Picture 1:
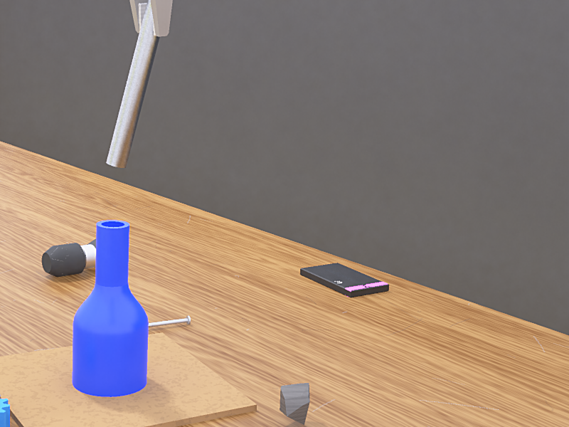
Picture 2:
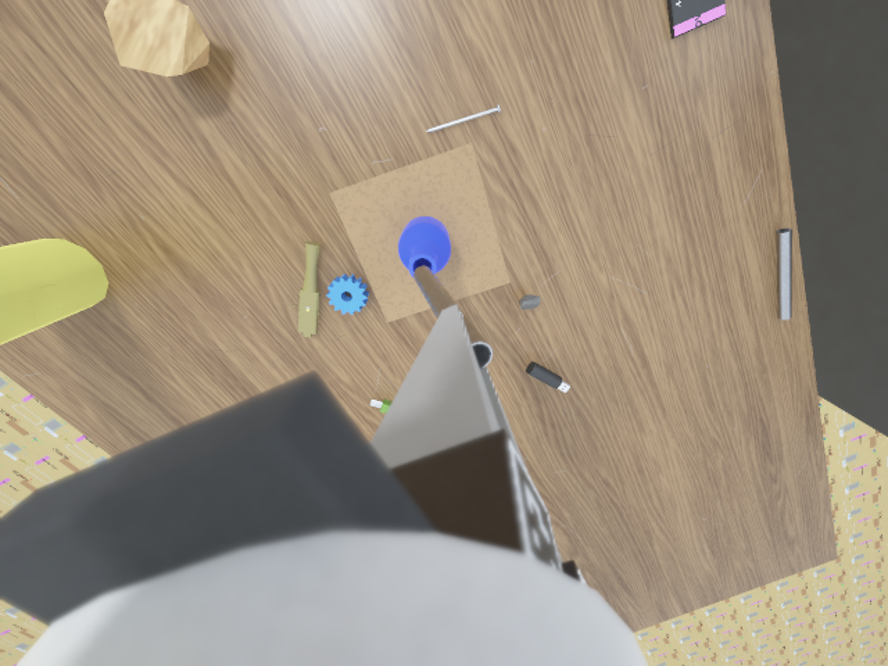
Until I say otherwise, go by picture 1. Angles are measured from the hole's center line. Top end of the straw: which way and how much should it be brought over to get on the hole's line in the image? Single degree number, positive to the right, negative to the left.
-12.9°
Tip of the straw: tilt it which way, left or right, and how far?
12.9° to the right
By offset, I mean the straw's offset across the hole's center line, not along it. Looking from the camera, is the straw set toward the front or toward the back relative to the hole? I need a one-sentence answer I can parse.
It is set toward the back.
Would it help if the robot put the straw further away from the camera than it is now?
No
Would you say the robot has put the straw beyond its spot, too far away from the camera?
Yes
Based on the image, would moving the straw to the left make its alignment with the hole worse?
No
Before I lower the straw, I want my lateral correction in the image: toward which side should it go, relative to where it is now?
The left.
